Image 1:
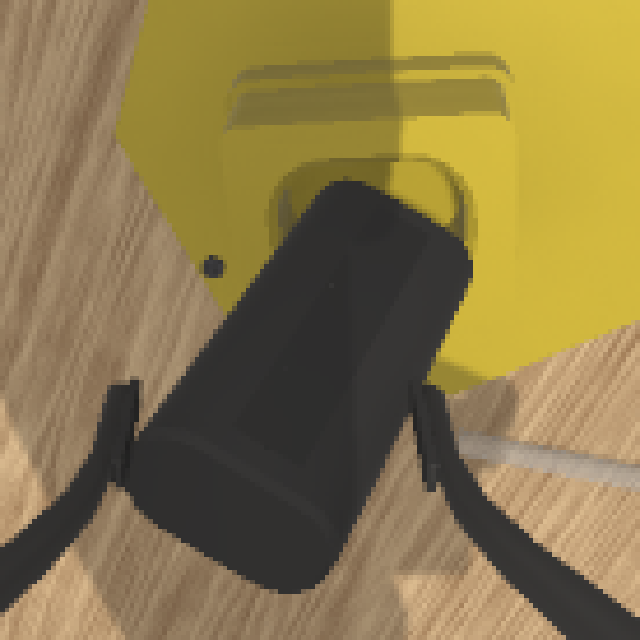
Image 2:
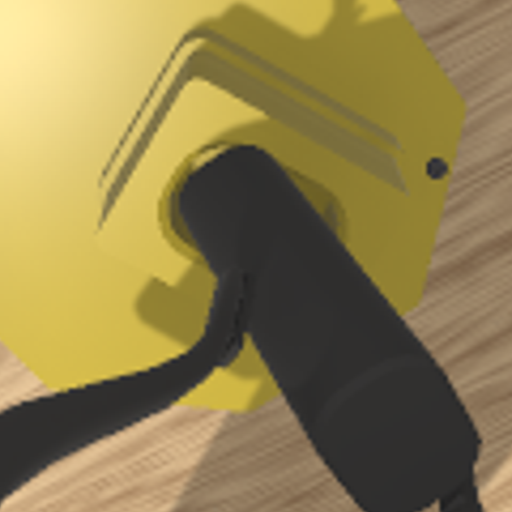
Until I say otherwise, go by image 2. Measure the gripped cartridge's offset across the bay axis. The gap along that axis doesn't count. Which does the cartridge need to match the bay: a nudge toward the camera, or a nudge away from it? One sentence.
It needs a nudge away from the camera.

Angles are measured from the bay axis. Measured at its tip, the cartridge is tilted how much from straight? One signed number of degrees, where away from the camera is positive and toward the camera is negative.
-5°

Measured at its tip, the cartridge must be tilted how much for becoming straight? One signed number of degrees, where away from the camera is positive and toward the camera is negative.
+5°

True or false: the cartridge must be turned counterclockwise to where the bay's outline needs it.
True

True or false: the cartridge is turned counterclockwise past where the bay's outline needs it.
False

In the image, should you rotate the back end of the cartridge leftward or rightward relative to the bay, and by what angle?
Leftward, 17°

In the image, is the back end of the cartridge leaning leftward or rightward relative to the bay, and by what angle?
Rightward, 17°

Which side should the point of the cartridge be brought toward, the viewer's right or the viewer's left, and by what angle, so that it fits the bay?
The viewer's right, 17°

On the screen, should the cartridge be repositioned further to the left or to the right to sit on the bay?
It should be repositioned further to the right.

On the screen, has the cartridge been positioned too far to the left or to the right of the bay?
It has been positioned too far to the left.

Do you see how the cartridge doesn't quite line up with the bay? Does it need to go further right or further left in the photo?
It needs to go further right.

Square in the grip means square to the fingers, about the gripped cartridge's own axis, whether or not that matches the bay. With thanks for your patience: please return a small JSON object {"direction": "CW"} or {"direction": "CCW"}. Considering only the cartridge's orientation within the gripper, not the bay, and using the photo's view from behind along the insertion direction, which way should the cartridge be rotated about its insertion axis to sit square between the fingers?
{"direction": "CCW"}

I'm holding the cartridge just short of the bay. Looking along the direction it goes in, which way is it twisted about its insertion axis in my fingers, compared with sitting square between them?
Clockwise
